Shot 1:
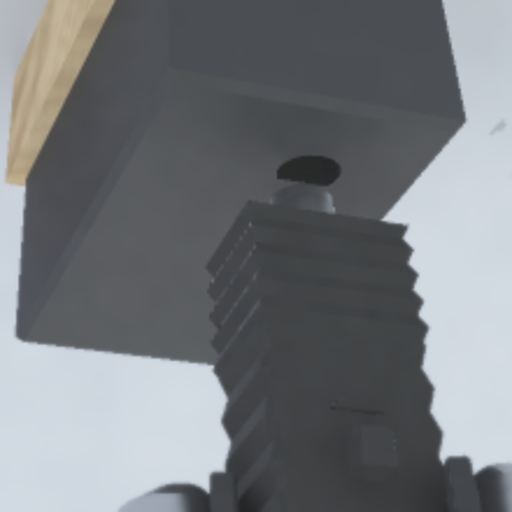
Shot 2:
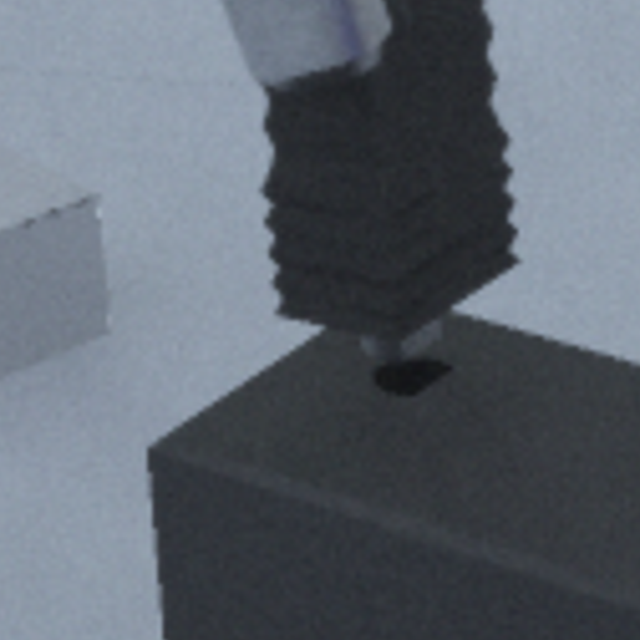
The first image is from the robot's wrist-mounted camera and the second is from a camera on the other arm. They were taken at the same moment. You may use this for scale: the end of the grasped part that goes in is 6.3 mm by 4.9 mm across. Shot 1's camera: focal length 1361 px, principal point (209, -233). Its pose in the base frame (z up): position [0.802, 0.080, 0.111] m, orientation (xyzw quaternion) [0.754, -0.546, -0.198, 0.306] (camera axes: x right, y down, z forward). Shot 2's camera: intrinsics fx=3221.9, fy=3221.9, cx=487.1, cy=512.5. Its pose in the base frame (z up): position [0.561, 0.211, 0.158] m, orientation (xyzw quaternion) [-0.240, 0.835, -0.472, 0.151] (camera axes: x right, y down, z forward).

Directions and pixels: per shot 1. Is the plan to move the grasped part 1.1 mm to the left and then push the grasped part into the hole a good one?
Not yet. That move goes the wrong way. Tilt the grasped part's tail end 2.0 degrees to the left and 3.1 degrees further from the camera, pivoting on its tip. Shift the grasped part 1.1 mm to the right. Then push it straight in.
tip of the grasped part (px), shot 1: (300, 201)
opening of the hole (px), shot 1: (308, 172)
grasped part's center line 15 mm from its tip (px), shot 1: (319, 347)
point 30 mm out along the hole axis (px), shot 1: (340, 492)
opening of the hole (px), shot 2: (413, 376)
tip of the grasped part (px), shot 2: (404, 346)
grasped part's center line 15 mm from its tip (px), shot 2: (387, 166)
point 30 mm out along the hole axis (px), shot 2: (398, 17)
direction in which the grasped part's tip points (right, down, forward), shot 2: [0.07, 0.88, 0.47]
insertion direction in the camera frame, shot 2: [0.03, 0.86, 0.51]
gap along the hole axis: 3.3 mm
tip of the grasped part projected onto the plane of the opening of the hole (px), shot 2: (406, 383)
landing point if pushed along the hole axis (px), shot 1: (297, 171)
